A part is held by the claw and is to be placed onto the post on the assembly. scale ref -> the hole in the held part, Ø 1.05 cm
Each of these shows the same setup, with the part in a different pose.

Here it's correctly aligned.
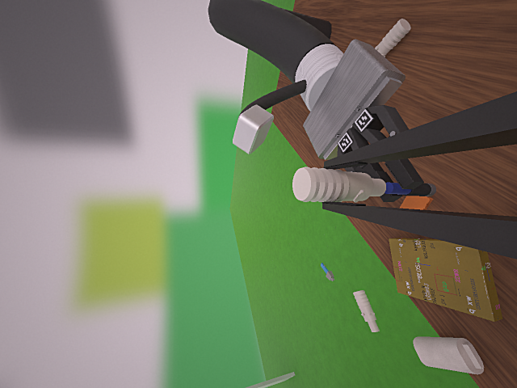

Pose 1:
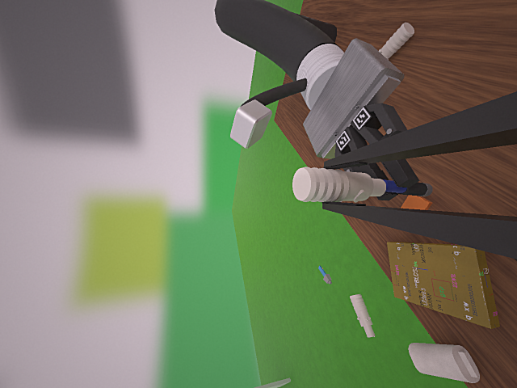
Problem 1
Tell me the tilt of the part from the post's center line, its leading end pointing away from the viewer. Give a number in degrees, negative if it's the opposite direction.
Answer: 1
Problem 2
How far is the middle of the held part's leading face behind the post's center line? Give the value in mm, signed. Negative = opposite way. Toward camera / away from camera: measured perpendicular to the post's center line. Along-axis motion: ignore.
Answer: -1.2
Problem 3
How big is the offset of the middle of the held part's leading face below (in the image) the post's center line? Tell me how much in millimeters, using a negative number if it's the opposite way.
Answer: 2.2
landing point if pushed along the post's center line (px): [383, 188]
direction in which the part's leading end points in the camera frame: [0.94, 0.01, 0.35]

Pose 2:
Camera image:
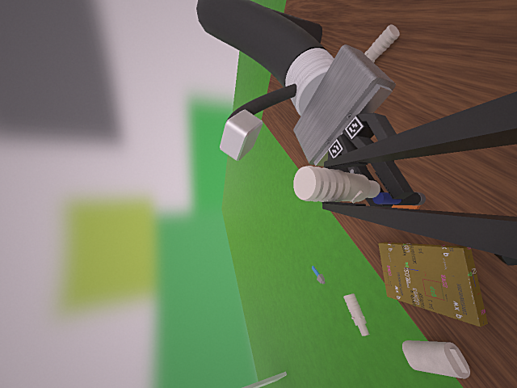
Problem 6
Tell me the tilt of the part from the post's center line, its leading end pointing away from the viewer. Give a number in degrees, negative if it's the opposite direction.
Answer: 4
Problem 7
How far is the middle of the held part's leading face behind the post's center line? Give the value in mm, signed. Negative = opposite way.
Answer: 5.6
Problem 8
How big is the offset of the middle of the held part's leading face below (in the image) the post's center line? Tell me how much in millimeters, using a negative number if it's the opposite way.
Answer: -7.1
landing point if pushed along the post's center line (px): [372, 189]
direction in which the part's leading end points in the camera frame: [0.89, 0.03, 0.45]

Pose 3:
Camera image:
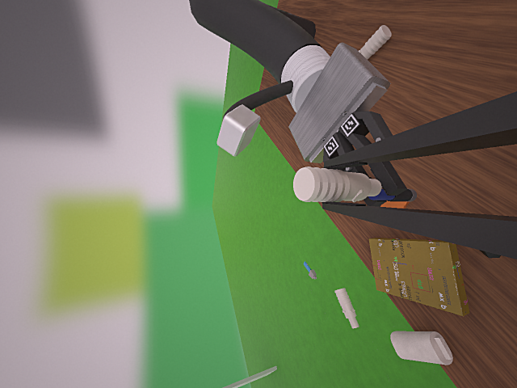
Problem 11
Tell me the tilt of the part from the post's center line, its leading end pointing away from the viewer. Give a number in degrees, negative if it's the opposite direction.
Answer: 0
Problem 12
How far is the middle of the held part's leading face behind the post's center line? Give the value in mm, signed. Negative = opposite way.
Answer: -0.4
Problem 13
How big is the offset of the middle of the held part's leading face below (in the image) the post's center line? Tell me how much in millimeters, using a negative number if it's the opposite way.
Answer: -5.5
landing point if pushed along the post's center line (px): [374, 187]
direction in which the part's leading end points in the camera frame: [0.90, 0.00, 0.43]

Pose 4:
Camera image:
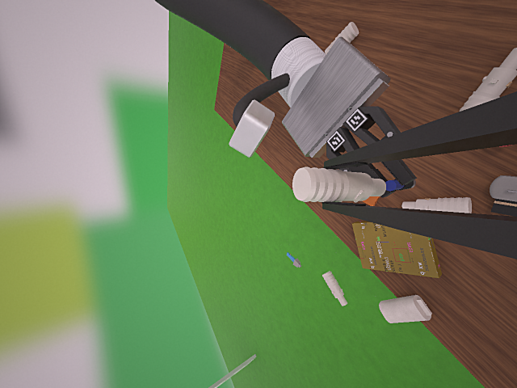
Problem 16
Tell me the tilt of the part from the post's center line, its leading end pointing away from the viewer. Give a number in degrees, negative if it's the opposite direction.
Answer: -17
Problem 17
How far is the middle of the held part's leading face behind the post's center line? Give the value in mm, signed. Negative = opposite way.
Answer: 0.1
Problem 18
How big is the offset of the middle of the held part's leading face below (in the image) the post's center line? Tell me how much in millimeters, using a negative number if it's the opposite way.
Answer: 0.1
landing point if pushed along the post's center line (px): [389, 185]
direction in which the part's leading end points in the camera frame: [0.94, 0.01, 0.35]
